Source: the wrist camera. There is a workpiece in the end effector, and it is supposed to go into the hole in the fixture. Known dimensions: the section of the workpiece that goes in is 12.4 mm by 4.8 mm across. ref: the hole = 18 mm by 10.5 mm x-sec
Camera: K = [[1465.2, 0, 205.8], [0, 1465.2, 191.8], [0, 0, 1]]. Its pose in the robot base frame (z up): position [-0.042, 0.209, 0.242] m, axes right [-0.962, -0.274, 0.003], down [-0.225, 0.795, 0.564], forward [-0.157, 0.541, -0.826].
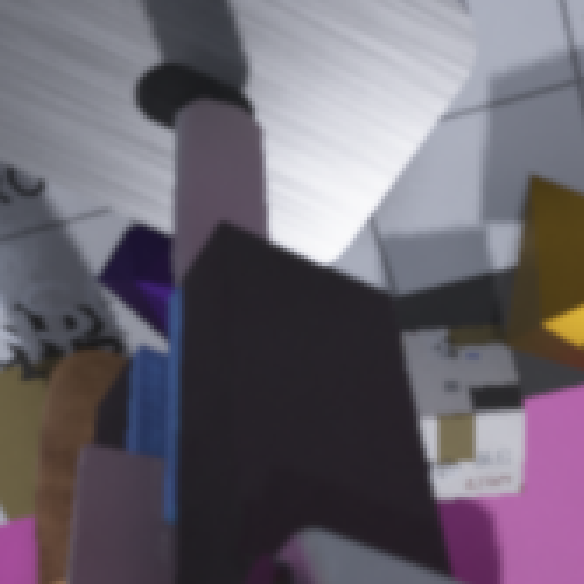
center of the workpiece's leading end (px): (219, 111)
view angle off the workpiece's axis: 31 degrees
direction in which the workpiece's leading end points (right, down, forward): [0.00, -0.56, 0.83]
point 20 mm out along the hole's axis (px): (194, 184)
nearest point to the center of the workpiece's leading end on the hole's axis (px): (195, 112)
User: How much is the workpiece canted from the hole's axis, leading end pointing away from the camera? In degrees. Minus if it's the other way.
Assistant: 0
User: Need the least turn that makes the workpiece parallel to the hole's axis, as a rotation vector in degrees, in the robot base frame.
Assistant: [0, 0, 0]
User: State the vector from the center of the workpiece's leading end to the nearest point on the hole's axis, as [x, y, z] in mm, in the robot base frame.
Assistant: [3.3, 1.0, 0.0]
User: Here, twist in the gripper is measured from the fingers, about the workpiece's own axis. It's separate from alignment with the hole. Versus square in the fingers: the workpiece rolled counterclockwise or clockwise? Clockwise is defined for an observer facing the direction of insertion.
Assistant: counterclockwise
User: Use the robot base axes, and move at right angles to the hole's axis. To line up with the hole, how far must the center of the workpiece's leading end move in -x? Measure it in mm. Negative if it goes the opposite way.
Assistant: -3
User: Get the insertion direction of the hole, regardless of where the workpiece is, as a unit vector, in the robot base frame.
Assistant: [0.00, 0.00, -1.00]
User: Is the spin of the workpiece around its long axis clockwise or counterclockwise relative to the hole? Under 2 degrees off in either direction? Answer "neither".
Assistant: counterclockwise
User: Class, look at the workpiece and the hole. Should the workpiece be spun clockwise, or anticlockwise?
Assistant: clockwise
